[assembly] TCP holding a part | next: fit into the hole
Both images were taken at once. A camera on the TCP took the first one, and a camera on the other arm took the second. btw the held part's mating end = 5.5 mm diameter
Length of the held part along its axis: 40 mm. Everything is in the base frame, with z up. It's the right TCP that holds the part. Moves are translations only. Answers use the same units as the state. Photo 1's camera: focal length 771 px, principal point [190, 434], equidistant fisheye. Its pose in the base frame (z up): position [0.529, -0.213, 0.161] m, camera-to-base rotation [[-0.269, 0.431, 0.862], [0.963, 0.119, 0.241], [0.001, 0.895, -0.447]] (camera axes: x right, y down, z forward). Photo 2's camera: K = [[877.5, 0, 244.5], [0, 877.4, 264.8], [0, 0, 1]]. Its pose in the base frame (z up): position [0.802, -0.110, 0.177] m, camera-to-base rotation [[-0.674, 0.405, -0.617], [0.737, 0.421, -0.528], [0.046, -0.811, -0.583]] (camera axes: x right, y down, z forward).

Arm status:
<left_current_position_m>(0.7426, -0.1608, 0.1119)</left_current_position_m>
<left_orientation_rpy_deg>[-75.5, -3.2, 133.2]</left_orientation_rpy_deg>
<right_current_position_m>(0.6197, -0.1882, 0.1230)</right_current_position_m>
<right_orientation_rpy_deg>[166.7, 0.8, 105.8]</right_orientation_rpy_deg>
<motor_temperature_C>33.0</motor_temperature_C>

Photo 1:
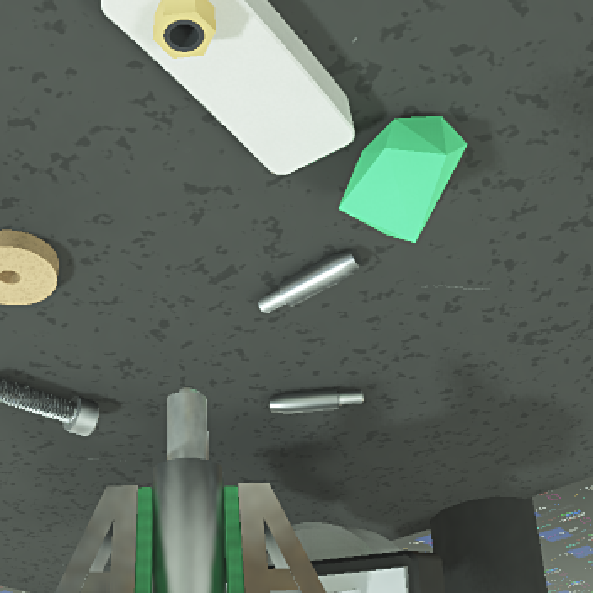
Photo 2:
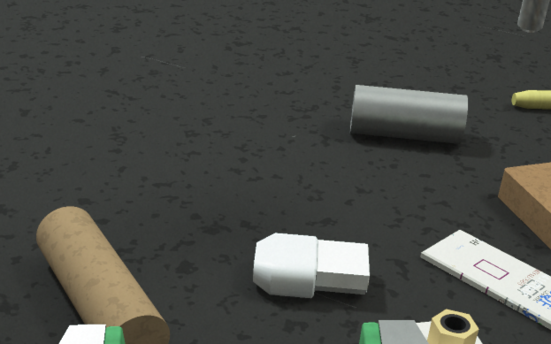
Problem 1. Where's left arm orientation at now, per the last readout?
[-75.5, -3.2, 133.2]

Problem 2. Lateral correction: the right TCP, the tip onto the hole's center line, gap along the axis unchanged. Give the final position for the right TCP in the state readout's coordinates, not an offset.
(0.6198, -0.1888, 0.1230)

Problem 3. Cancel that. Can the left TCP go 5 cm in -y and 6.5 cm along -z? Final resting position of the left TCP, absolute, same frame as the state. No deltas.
(0.7426, -0.2108, 0.0469)
